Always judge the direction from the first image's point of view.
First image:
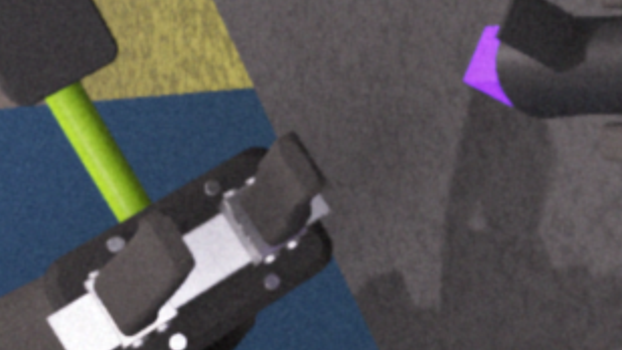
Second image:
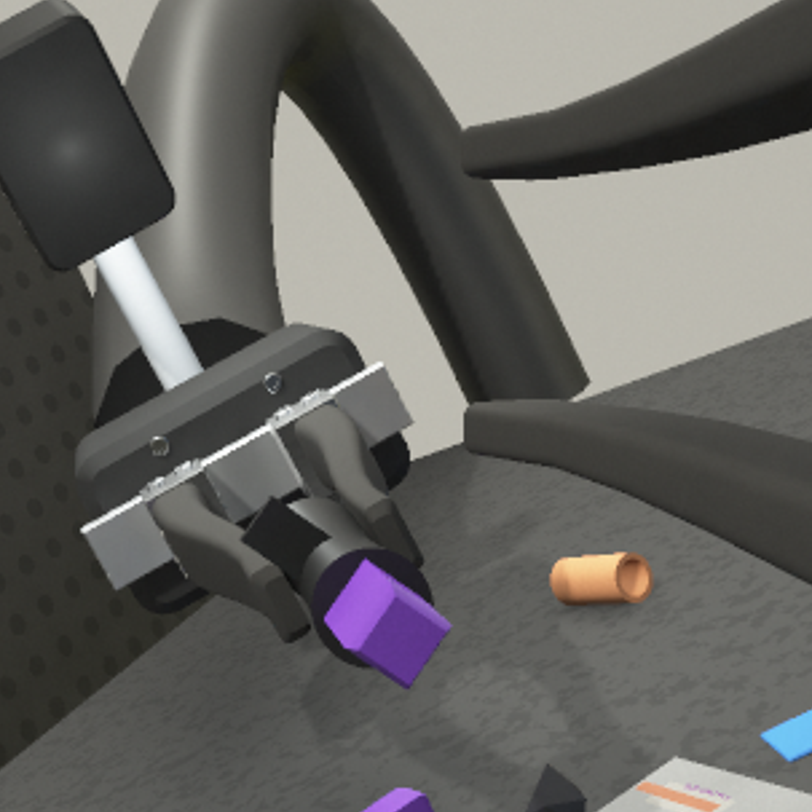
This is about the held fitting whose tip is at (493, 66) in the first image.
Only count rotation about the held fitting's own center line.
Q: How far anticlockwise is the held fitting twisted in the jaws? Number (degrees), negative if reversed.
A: -26
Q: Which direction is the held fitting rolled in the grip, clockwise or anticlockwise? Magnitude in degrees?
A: Clockwise, 26°
